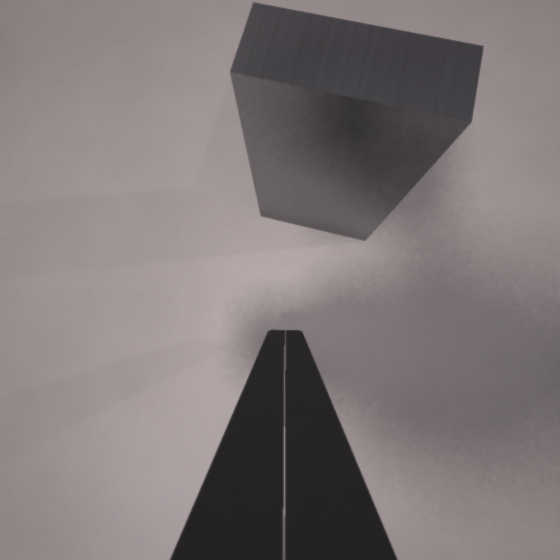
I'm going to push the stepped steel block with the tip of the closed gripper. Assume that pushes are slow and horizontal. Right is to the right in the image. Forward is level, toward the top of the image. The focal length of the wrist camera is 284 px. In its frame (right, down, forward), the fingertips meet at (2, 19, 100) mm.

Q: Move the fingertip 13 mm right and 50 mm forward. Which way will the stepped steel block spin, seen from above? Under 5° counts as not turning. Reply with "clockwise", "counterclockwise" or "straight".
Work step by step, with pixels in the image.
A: The push goes from (285, 334) to (318, 201).
In the image, it goes mostly up.
The center of mass is at (333, 145). Projected to the push's height, it's at (329, 162).
The push's line passes through the center of mass.
Pushing up, through the center of mass, slides it with almost no turn.
Answer: straight

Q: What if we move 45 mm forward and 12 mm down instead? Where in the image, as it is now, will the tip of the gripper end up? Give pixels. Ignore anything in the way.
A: (284, 225)

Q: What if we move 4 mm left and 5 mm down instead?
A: (273, 333)
